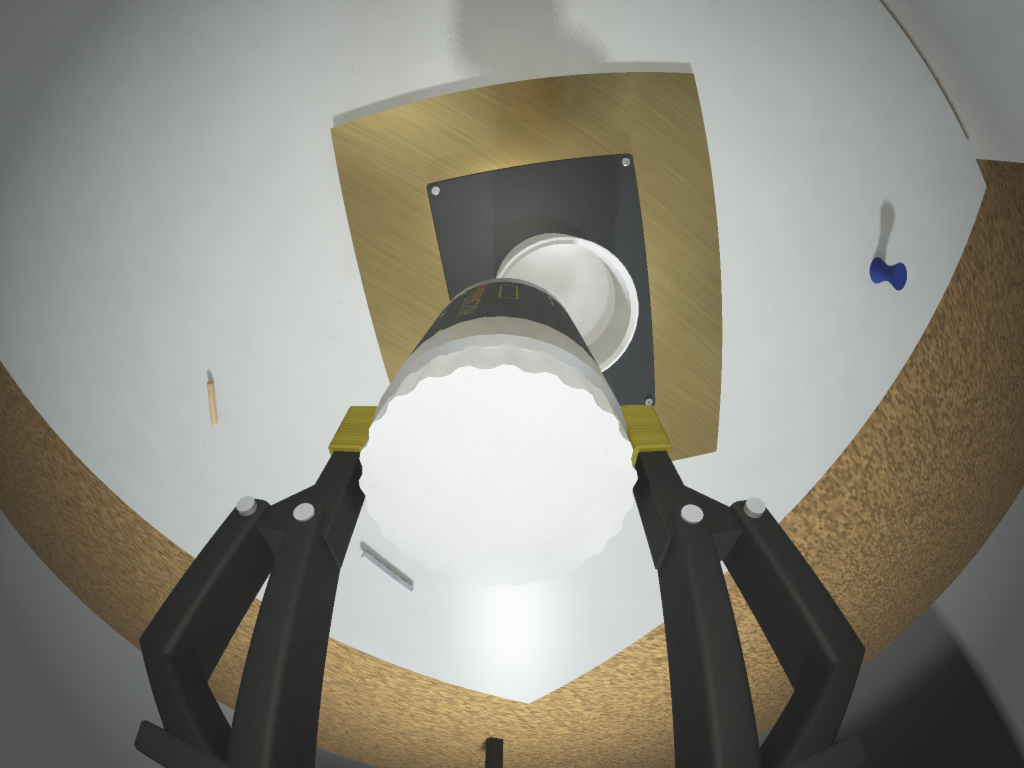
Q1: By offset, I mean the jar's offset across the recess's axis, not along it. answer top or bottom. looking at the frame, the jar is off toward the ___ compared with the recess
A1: bottom
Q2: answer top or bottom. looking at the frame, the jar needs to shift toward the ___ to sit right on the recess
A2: top
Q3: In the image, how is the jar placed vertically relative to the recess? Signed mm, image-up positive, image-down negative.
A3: -12.3 mm
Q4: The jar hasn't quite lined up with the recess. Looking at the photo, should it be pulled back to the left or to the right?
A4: It should be pulled back to the right.
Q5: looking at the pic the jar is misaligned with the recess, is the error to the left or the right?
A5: to the left
